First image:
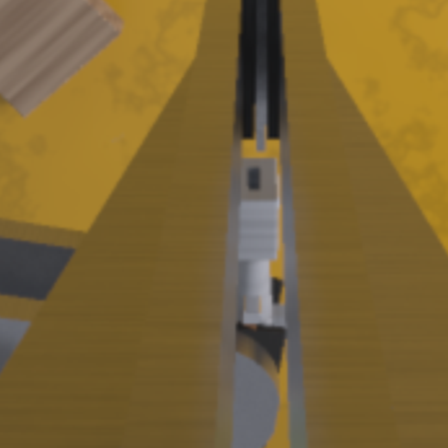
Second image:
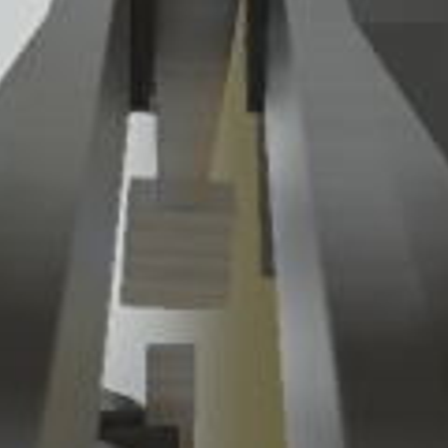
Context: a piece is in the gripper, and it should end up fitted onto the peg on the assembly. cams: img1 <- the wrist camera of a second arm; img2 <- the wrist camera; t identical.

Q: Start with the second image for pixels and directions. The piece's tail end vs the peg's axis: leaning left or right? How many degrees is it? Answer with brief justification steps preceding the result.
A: Leading end at (174, 291)
20 mm back along its center line: (188, 108)
If it were straight, that would be at (177, 106)
The difference has a component of 10.7 px right
At about 9.57 px/mm, that's 10.7 / 9.57 = 1.1 mm
Its tail end leans asin(1.1 / 20) = 3° that way, so its leading end points left
=> 3° right

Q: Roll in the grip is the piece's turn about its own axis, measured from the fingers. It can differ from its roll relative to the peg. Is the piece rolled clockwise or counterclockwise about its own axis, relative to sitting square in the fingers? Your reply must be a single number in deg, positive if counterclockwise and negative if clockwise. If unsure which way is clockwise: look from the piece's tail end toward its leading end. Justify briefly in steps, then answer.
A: Across its leading end, its midline runs from (120, 288) to (228, 294)
Square in the fingers, that would run from (120, 288) to (228, 294)
So it's rolled about 0°
=> 0

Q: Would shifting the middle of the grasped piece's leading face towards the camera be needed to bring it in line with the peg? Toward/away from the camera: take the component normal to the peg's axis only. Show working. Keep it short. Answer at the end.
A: The second image: leading end at (174, 291), peg at (171, 346)
The first image: leading end at (253, 178), peg at (260, 142)
Let g be the gap along the axis, d the offset away from the second image's camera, and s the offset to the right in the second image
s ≈ 0.3 mm
In the second image it looks 5.2 mm out along the axis: 0.87 g + 0.49 d = 5.2
In the first image it looks -1.1 mm across the axis (right is positive): 1.0 d - 0.01 s = -1.1
Solving: g = 6.6 mm, d = -1.1 mm
=> No

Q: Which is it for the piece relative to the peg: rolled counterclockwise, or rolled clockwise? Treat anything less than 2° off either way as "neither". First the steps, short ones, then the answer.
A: Across its leading end, its midline runs from (120, 288) to (228, 294)
Matched to the peg, that would run from (120, 288) to (228, 294)
So it's rolled about 0°
=> neither
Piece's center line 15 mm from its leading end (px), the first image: (252, 257)
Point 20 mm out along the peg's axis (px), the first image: (260, 253)
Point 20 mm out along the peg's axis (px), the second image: (174, 163)
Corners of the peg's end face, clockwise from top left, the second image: (146, 342), (196, 342), (196, 350), (146, 350)
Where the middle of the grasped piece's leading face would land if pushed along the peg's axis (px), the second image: (173, 351)
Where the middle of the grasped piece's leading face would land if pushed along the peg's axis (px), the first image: (253, 141)

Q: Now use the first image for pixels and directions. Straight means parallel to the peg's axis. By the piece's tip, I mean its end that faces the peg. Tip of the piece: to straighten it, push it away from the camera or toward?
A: Away

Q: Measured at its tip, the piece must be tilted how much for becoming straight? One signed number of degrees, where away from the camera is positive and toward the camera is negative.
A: +3°
